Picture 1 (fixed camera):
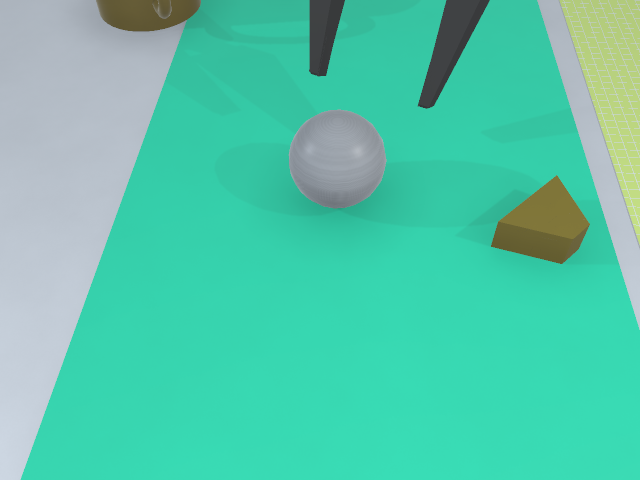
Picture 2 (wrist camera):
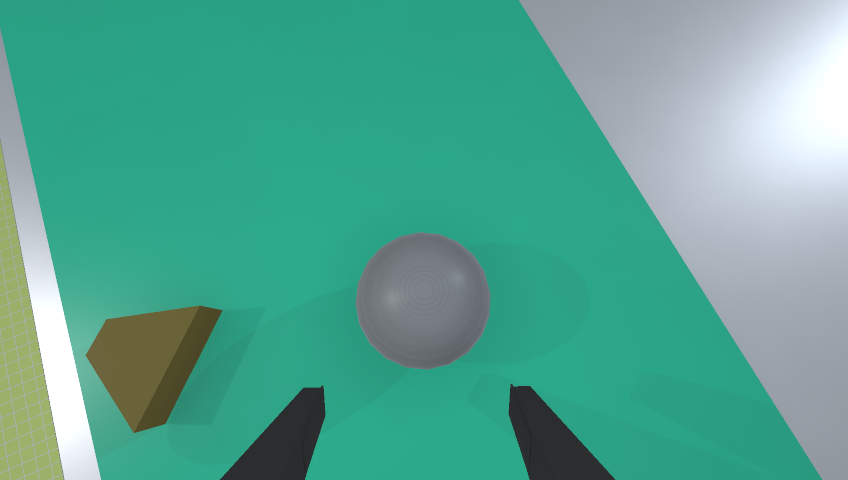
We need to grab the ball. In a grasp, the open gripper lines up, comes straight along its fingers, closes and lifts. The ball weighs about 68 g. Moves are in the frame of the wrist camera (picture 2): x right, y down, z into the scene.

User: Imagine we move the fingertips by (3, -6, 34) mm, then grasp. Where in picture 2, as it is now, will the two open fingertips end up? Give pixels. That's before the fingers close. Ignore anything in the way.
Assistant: (350, 356) and (500, 356)

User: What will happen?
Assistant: A finger catches its edge, and pushes it aside.

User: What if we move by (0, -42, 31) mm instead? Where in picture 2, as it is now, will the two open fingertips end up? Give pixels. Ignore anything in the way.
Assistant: (341, 275) and (494, 275)

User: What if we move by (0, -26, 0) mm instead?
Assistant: (324, 328) and (509, 327)

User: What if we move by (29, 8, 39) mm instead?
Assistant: (407, 383) and (553, 382)

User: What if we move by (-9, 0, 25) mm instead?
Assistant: (318, 376) and (475, 375)

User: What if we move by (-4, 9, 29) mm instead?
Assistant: (330, 393) and (484, 392)

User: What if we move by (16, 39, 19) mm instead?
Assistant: (374, 477) and (537, 475)
